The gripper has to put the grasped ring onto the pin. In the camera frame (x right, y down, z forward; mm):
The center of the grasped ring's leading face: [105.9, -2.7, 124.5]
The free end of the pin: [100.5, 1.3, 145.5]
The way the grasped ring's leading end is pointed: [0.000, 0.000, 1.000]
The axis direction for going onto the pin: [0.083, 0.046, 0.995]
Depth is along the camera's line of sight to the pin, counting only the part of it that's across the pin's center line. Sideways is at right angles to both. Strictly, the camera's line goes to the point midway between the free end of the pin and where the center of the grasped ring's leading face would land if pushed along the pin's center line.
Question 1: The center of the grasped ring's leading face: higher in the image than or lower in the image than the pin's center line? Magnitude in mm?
Higher, 2.5 mm
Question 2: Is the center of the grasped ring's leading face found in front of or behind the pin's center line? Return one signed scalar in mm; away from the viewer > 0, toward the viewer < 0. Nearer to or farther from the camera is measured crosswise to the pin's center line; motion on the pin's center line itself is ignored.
+7.4
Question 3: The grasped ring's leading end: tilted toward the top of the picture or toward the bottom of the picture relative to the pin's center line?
Up
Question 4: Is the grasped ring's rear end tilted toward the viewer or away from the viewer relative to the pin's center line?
Away
